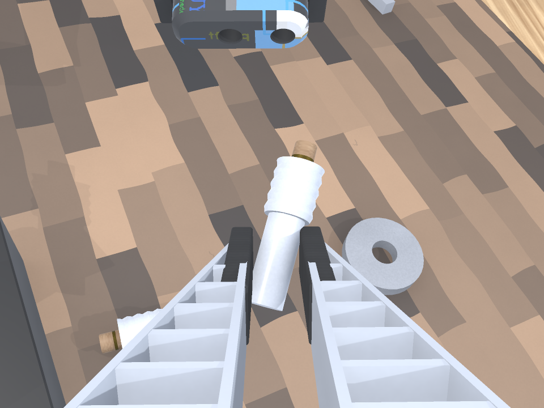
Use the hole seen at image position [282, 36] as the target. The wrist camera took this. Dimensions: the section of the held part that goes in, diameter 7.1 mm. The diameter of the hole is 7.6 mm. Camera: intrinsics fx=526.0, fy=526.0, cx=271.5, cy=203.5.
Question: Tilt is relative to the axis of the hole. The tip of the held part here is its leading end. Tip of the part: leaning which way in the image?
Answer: Right
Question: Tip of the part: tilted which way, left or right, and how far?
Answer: 15.6° to the right
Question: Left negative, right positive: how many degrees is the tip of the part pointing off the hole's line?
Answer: 15.6°
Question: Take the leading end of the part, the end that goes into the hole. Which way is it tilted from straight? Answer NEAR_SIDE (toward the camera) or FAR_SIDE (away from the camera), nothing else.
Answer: NEAR_SIDE
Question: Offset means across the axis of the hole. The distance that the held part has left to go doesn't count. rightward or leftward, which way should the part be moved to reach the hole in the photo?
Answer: leftward
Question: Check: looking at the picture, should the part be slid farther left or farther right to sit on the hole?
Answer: Farther left
